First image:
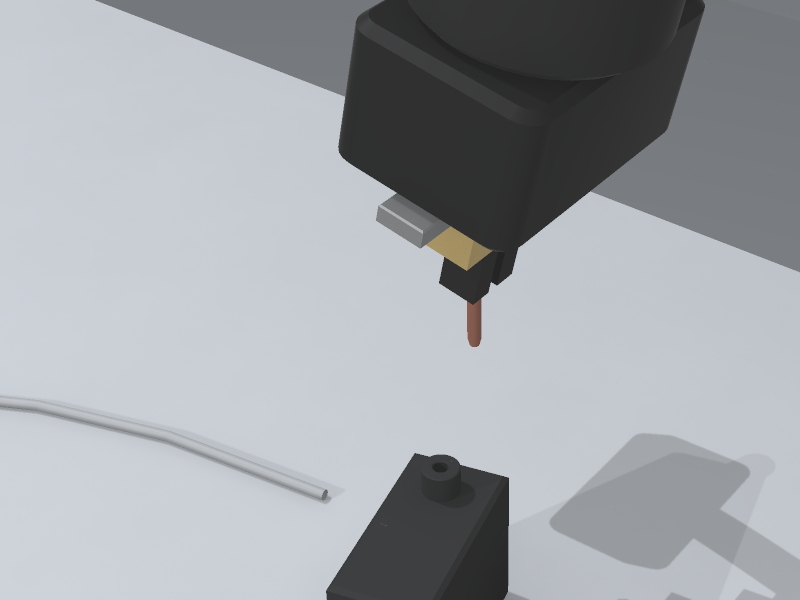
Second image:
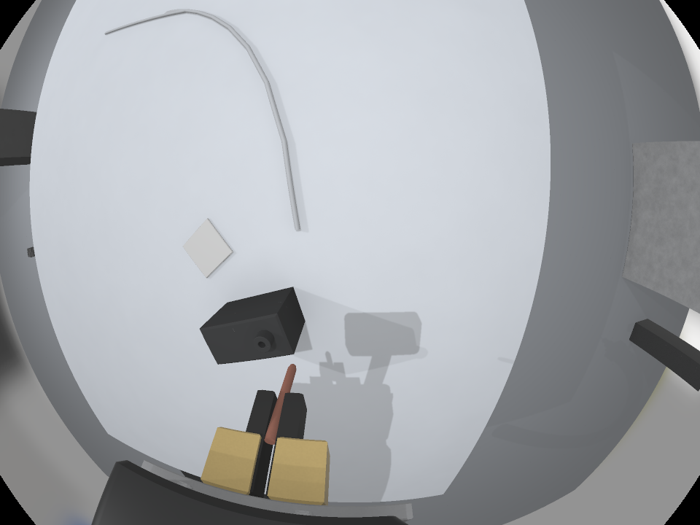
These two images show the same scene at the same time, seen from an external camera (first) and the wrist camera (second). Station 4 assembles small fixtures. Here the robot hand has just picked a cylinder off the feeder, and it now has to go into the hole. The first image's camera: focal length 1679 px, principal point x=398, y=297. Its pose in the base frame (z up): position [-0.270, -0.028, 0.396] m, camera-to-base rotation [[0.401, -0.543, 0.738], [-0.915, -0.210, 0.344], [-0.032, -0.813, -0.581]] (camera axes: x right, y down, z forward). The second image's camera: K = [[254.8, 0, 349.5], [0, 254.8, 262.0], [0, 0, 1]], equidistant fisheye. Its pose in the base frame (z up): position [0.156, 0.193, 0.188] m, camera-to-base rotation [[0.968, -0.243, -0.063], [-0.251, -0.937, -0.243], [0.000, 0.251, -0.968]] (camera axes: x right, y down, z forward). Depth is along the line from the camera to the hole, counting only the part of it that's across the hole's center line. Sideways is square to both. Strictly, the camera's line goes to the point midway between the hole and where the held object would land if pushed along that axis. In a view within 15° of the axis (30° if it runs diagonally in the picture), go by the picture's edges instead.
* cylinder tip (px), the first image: x=474, y=344
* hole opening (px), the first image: x=440, y=466
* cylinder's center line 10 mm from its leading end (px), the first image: x=474, y=317
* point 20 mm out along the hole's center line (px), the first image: x=439, y=415
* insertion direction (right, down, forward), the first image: [0.03, 0.81, 0.58]
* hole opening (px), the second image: x=261, y=345
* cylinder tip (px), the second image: x=293, y=366
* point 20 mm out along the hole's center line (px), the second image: x=251, y=363
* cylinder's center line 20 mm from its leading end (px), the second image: x=284, y=392
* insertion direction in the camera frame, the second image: [0.00, -0.25, 0.97]
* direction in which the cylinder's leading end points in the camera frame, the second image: [0.00, -0.25, 0.97]
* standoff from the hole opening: 27.2 mm
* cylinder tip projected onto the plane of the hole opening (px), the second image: x=301, y=338
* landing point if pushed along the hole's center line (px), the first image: x=475, y=413
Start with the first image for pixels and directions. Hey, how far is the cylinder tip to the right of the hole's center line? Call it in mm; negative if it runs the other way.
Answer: +10.8
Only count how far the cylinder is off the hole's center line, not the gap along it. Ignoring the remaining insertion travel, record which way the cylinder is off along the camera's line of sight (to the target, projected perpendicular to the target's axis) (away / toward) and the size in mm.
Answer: Away, 24.9 mm
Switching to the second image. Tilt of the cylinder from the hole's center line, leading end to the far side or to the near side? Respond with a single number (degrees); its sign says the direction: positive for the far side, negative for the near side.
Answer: 0
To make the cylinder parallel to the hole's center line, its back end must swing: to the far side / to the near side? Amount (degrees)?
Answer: 0°
